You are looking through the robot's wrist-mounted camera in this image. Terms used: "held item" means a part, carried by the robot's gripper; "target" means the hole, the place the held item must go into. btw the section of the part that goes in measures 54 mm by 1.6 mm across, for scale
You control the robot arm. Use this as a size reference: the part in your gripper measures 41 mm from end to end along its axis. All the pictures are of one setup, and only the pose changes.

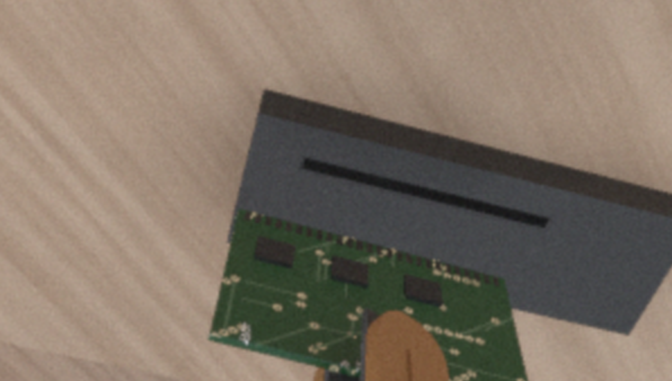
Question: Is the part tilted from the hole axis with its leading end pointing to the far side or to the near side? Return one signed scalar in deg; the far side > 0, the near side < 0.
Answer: +8
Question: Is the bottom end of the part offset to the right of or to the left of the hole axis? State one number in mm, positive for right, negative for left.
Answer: -11.3
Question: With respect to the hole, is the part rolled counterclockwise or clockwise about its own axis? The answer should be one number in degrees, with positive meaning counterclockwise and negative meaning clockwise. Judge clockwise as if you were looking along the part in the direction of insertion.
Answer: -1
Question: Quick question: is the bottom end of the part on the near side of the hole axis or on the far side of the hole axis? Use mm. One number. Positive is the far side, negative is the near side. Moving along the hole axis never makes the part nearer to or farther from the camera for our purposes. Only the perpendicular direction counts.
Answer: -4.2
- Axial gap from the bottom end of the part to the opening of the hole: 22.8 mm

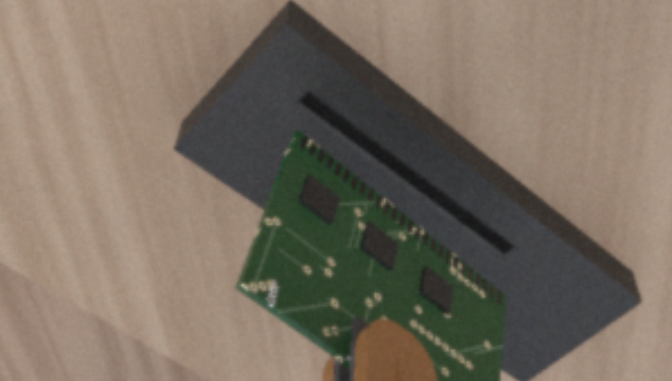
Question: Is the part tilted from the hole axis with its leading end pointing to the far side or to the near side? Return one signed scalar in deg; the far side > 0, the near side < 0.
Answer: -2
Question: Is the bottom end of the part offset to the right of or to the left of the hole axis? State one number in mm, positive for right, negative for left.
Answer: -1.8
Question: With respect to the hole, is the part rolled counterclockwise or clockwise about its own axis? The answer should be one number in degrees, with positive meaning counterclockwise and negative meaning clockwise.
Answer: 0
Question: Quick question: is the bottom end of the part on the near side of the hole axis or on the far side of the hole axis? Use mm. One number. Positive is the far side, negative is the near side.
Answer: +1.9
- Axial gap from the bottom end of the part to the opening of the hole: 9.6 mm

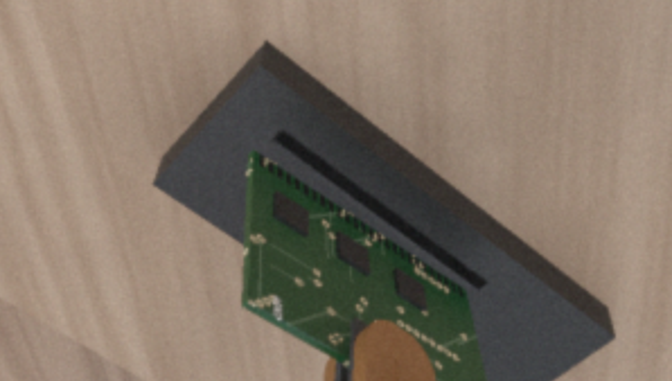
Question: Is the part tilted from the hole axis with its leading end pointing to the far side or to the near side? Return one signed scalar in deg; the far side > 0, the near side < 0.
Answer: -1
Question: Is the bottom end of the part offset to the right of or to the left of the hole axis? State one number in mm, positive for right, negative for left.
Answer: -4.3
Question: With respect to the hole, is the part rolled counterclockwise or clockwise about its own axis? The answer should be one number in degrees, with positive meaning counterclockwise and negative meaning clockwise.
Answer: 0
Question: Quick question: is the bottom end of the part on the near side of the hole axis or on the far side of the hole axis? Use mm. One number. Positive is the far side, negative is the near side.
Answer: -3.5
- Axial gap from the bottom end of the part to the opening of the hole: 7.9 mm
